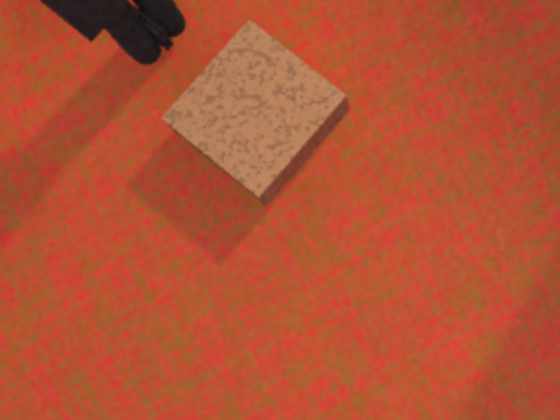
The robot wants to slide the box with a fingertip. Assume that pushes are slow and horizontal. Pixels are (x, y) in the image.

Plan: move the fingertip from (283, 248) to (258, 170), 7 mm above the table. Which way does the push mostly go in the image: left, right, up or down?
up

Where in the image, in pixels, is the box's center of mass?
(258, 113)

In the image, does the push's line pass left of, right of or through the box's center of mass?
Left of it

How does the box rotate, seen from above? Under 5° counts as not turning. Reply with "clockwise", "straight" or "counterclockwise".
clockwise
